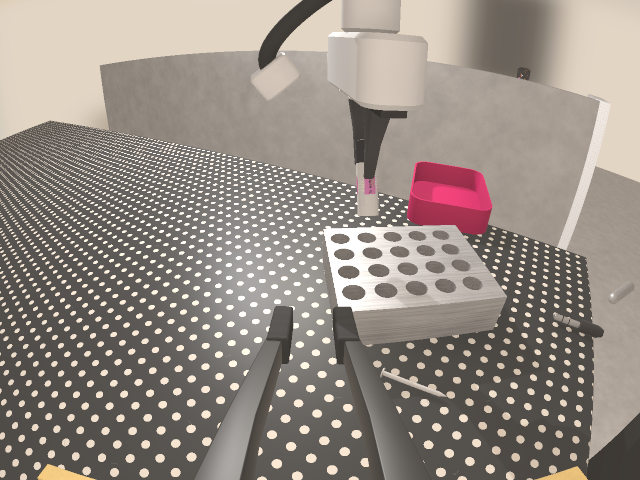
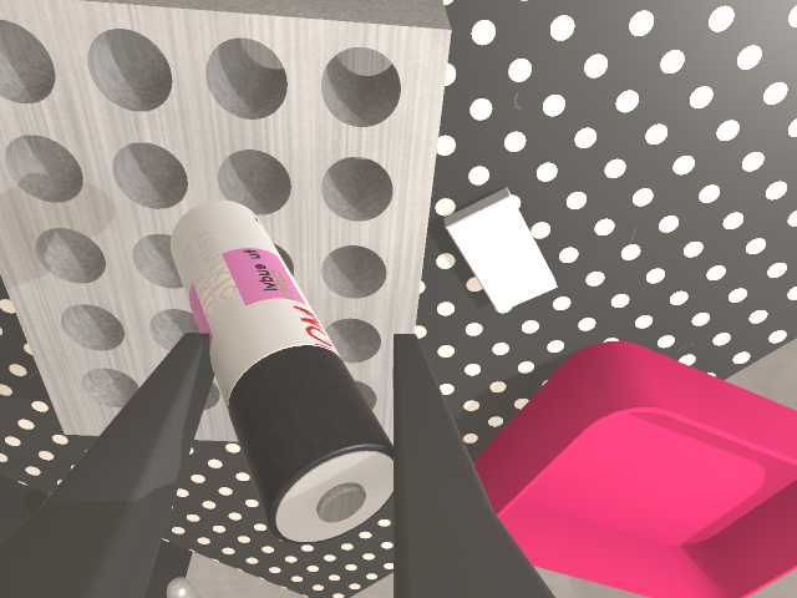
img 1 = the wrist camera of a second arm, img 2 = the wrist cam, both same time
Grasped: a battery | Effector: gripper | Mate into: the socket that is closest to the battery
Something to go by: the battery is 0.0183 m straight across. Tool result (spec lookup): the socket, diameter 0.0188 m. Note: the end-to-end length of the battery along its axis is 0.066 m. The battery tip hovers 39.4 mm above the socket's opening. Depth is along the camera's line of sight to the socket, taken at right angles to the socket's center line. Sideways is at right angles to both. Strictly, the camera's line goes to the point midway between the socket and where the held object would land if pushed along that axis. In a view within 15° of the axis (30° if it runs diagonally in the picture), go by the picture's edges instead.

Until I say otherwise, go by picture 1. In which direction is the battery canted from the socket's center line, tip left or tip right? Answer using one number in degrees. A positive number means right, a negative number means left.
7

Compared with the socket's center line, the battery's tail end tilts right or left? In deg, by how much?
7 degrees left

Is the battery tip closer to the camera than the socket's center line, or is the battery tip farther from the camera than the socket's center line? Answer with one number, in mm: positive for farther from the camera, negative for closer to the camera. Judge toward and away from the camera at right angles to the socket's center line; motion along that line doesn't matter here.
-1.8

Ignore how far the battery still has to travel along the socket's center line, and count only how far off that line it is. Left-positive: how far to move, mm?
-7.3 mm

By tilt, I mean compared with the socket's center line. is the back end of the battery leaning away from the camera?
yes

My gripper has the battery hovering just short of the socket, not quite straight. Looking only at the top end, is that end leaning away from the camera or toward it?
Away from the camera.

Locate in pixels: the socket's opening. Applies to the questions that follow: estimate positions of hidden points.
(372, 252)

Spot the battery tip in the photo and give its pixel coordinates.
(368, 215)

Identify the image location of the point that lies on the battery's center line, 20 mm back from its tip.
(367, 192)

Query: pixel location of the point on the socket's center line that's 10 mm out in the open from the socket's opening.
(373, 243)

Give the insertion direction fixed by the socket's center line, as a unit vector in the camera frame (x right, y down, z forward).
[-0.01, 0.84, 0.54]

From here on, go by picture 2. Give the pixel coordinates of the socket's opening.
(254, 183)

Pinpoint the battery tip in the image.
(217, 240)

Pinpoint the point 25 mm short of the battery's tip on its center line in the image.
(252, 313)

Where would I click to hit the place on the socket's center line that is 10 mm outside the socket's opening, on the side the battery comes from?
(247, 202)

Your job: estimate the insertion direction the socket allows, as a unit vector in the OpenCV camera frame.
[-0.01, -0.61, 0.79]

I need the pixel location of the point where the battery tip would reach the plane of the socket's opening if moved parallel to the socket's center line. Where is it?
(253, 156)

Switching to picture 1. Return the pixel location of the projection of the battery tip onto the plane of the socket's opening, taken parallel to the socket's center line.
(364, 253)

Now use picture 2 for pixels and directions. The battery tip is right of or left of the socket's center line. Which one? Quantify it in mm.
2.8 mm left

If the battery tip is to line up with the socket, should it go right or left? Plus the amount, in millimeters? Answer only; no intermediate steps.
2.8 mm right
